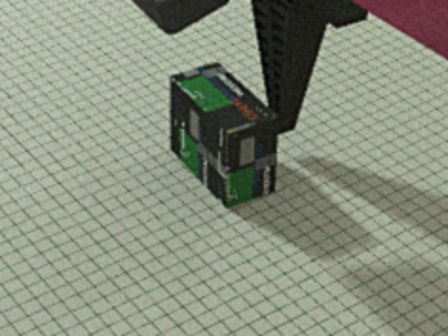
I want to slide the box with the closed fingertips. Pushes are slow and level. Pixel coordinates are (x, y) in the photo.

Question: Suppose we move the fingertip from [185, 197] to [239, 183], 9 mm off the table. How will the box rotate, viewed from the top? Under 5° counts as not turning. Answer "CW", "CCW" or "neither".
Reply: CCW
